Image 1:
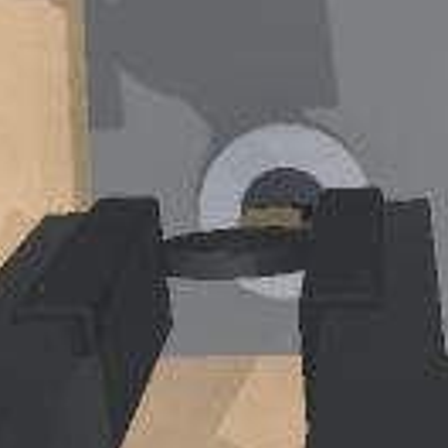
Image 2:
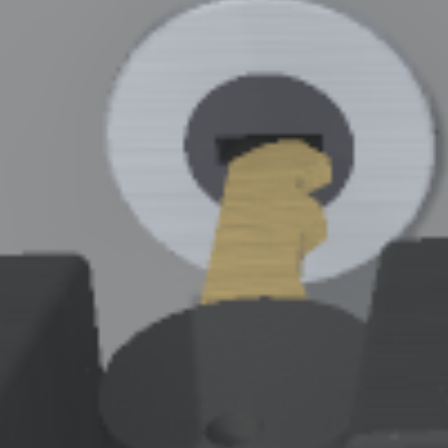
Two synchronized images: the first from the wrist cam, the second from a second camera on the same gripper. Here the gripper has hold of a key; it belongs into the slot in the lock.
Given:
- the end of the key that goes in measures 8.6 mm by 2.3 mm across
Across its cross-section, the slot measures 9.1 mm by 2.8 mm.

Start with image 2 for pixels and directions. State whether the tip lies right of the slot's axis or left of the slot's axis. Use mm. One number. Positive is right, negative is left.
1

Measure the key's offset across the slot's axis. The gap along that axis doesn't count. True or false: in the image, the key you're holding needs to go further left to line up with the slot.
True

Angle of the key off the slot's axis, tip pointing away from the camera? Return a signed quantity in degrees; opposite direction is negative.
0

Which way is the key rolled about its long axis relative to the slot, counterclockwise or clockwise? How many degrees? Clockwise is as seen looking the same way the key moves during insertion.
counterclockwise, 1°

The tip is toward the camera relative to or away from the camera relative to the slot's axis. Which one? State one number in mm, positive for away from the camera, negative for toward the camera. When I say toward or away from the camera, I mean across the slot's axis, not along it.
0

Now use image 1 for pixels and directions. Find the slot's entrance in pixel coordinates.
(285, 212)

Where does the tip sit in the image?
(275, 214)

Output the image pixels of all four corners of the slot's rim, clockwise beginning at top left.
(257, 204), (313, 203), (314, 221), (257, 221)

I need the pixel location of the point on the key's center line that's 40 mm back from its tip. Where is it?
(236, 258)

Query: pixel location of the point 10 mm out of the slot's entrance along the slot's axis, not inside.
(278, 222)

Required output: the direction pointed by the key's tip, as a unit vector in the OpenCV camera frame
[0.00, -0.10, 0.99]

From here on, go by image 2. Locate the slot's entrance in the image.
(269, 149)

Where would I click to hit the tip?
(286, 153)

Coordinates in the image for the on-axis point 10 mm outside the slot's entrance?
(258, 207)

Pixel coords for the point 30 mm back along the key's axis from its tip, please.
(252, 356)

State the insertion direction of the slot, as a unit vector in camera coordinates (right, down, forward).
[-0.03, -0.51, 0.86]

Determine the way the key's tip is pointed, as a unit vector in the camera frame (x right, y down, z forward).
[-0.03, -0.52, 0.85]

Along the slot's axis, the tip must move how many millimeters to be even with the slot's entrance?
1 mm

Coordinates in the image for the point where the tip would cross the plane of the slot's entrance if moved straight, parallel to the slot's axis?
(287, 147)

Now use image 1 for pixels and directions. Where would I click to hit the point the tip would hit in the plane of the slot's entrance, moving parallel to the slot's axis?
(276, 213)
